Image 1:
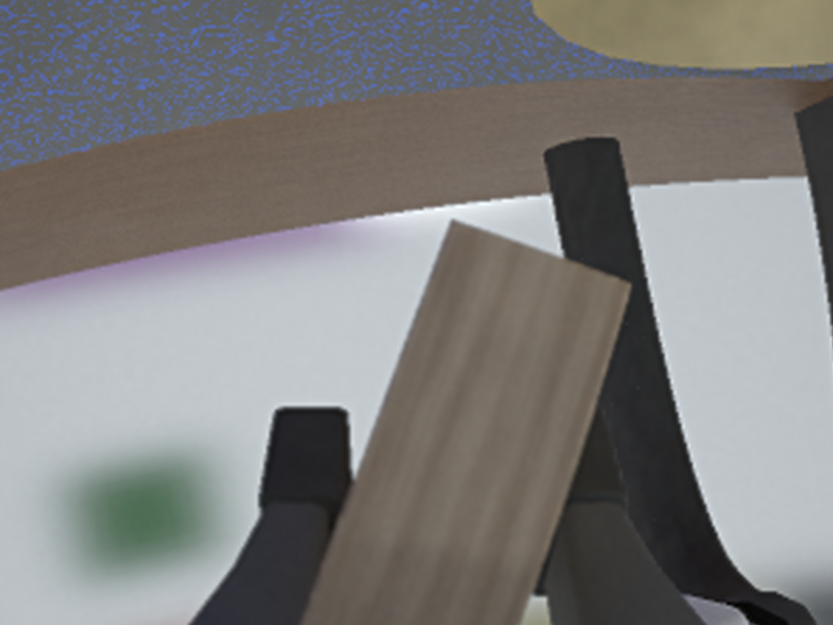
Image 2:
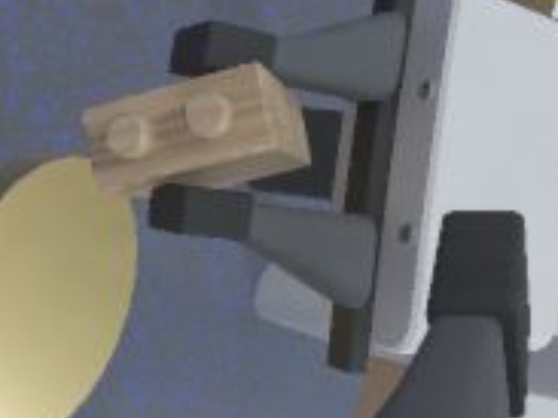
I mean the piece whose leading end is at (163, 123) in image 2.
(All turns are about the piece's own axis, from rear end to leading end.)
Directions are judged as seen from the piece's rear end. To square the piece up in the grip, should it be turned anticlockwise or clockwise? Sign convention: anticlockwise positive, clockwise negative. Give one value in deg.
20
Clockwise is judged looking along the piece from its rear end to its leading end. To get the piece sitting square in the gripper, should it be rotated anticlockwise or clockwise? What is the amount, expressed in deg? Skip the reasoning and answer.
20° anticlockwise
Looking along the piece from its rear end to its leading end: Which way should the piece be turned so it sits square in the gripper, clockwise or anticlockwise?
anticlockwise
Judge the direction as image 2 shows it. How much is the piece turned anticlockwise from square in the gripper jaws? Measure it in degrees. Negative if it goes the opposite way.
20
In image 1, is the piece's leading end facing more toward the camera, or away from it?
away
